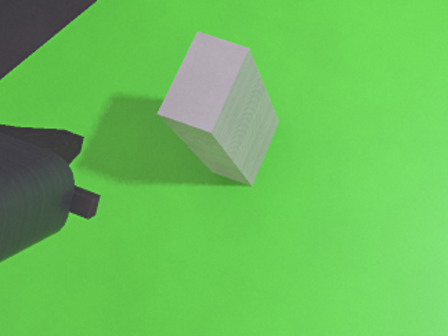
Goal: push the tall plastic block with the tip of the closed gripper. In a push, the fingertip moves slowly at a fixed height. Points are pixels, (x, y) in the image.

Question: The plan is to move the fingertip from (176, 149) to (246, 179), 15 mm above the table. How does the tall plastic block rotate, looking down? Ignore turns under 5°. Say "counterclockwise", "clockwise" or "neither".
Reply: counterclockwise

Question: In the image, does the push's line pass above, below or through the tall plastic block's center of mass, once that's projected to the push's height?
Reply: Below it

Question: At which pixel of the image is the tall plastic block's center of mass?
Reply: (228, 118)

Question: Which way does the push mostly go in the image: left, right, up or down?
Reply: right
